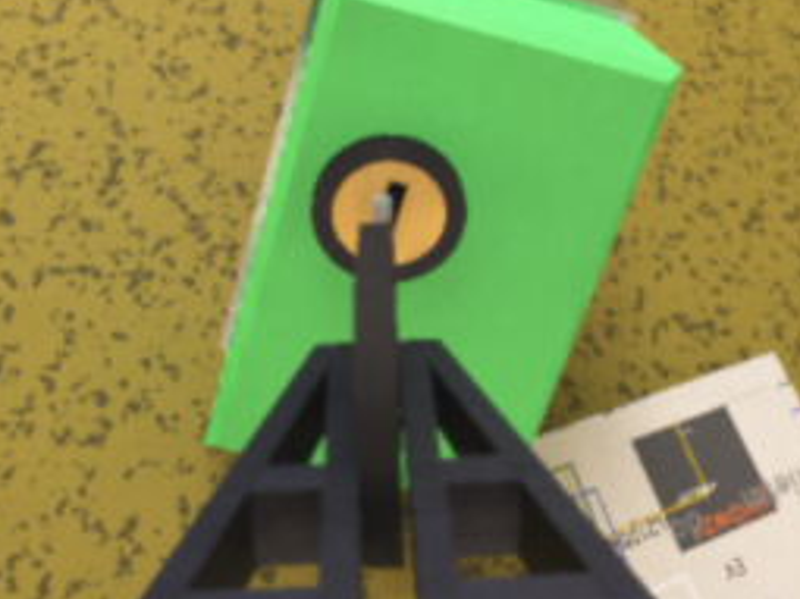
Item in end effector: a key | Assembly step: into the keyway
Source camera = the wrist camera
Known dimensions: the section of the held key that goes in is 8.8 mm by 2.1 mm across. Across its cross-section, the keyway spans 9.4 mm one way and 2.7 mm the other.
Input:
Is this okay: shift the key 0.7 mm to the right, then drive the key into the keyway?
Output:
No. Tilt the key's rear end 3° further from the camera, pivoting on its tip. Twist it 18° clockwise, as seen from its rear end. Then make that move, and guide it straight in.
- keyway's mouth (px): (388, 214)
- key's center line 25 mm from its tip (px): (381, 306)
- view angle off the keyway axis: 26°
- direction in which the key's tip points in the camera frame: [0.03, -0.24, 0.97]
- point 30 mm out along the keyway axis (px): (397, 347)
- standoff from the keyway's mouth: 0.2 mm
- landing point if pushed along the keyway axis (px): (383, 211)
